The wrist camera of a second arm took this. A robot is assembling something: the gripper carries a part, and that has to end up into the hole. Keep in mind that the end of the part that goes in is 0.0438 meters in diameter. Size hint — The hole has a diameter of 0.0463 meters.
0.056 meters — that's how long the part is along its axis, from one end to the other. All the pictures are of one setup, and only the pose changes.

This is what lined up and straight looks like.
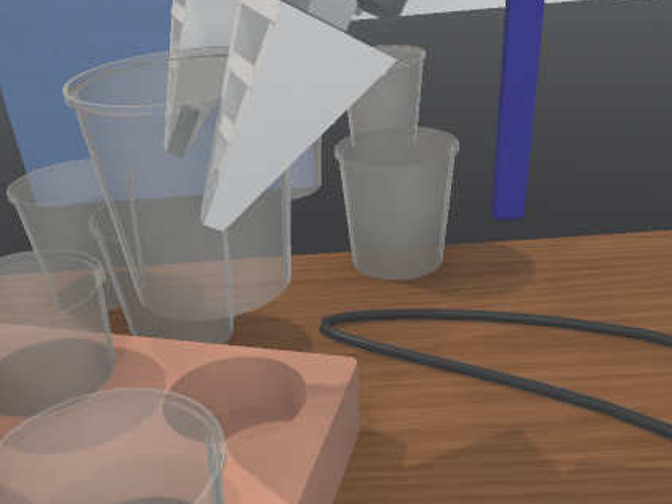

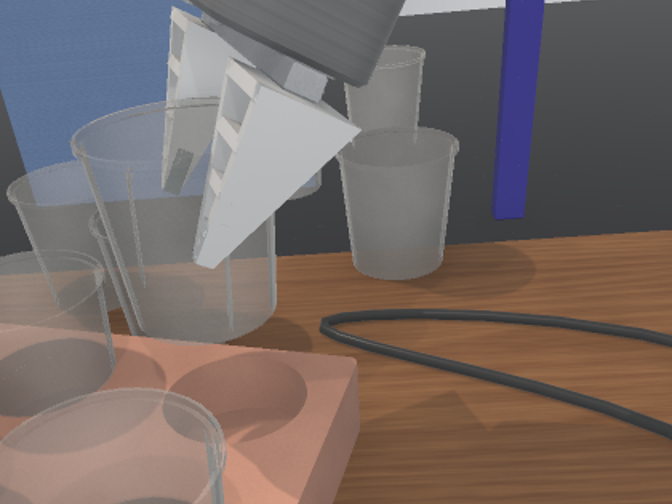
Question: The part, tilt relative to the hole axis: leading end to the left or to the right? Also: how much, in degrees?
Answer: 0 deg
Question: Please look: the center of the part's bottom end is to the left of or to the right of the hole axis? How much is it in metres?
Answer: left, 0.0036 m
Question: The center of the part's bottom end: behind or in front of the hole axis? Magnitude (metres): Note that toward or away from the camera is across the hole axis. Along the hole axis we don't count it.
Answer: behind, 0.0148 m

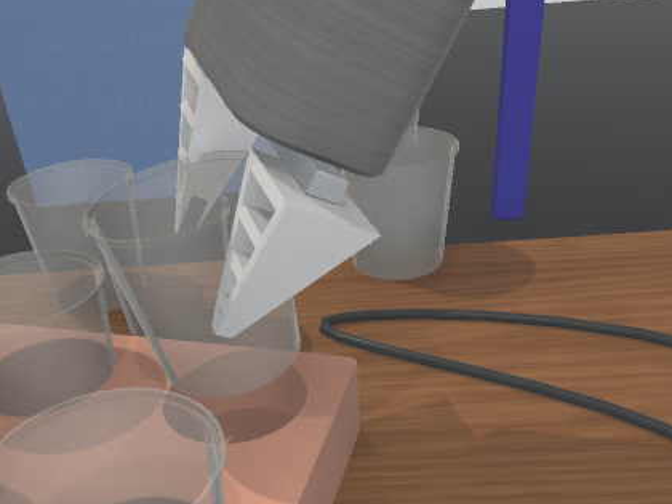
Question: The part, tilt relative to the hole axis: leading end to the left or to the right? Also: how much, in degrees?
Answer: right, 8 deg
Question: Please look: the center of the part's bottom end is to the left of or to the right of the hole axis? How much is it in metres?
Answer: right, 0.0019 m
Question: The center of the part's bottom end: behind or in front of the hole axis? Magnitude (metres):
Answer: behind, 0.0093 m

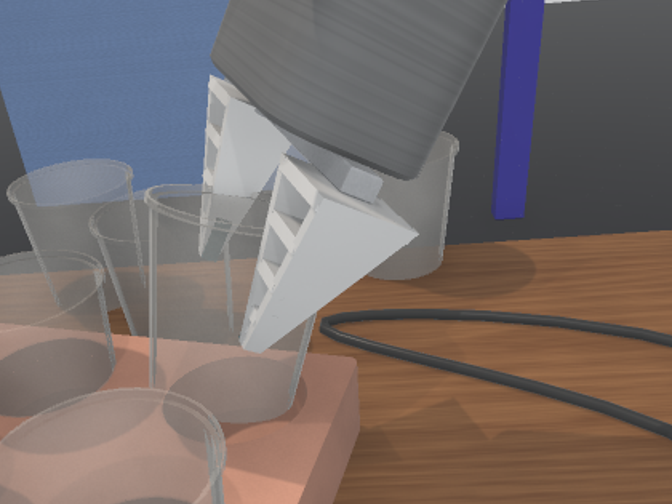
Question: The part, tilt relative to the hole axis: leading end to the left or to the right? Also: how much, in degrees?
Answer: left, 16 deg
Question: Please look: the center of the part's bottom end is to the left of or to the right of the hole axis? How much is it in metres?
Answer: left, 0.0035 m
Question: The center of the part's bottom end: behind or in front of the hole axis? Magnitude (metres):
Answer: in front, 0.0055 m

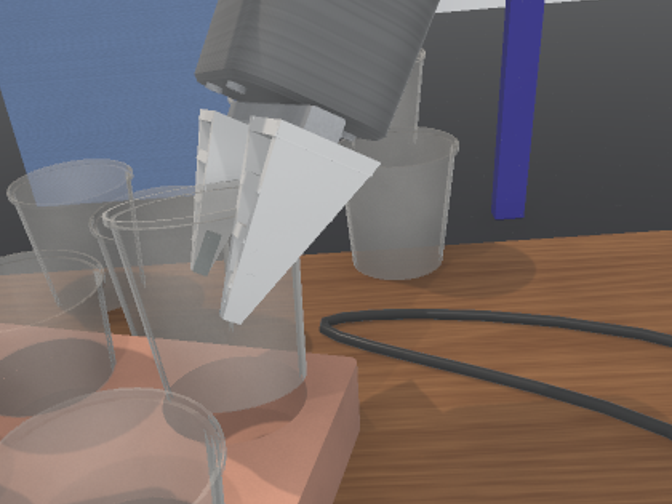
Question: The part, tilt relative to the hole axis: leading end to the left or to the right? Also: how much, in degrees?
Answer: right, 1 deg
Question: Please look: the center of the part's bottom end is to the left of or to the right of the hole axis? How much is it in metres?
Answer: right, 0.0014 m
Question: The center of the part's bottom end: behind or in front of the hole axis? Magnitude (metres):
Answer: in front, 0.0025 m

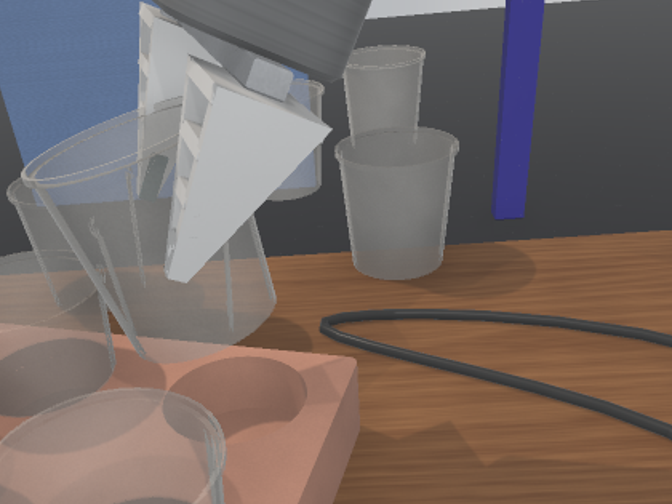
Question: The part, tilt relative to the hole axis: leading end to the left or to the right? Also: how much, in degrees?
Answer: right, 12 deg
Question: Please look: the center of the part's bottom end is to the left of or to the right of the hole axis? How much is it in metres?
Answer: left, 0.0046 m
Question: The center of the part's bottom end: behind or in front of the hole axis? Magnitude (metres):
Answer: in front, 0.0005 m

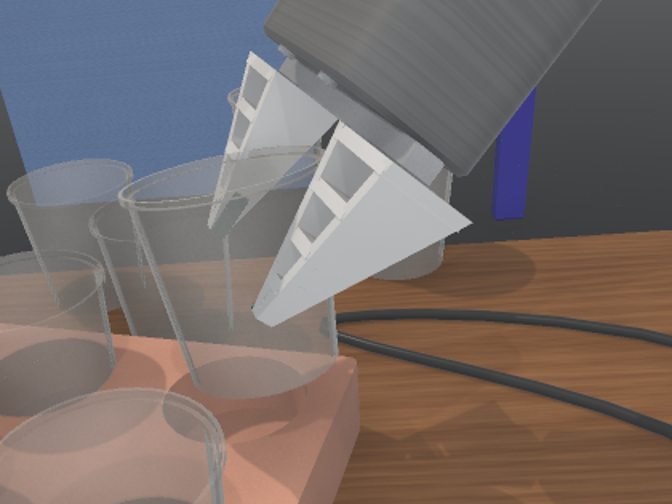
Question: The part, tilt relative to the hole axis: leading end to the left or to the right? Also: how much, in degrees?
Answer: right, 4 deg
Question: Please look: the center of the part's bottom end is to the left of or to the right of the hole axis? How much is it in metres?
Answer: right, 0.0108 m
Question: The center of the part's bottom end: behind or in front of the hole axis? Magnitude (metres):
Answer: in front, 0.0088 m

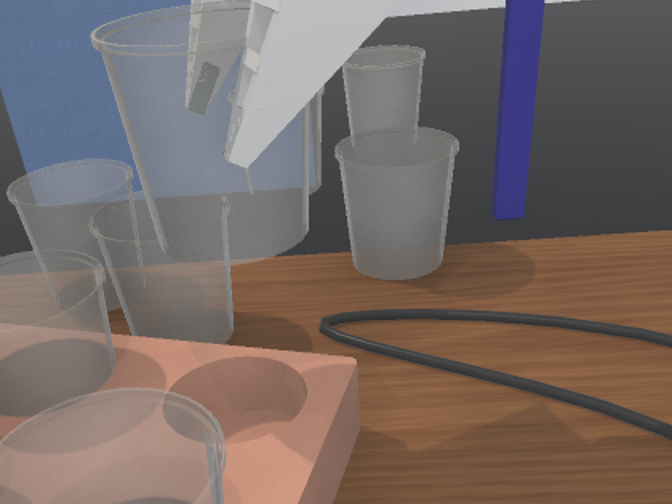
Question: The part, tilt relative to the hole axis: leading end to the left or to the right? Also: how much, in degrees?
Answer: 0 deg
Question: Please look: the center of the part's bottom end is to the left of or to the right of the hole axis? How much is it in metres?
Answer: right, 0.0078 m
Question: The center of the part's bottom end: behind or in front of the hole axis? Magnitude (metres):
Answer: behind, 0.0119 m
